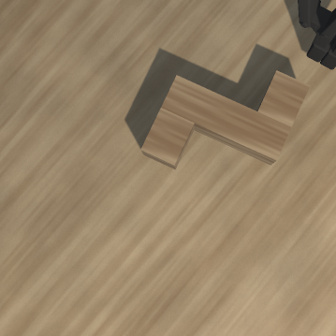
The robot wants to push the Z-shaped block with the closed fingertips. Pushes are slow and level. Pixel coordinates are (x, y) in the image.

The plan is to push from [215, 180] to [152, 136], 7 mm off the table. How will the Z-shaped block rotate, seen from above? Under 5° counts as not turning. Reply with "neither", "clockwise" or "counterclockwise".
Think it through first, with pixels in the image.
In the image, it goes mostly left.
The center of mass is at [224, 121].
The push's line passes below the center of mass.
Pushing left, below the center of mass, turns it clockwise.
Answer: clockwise
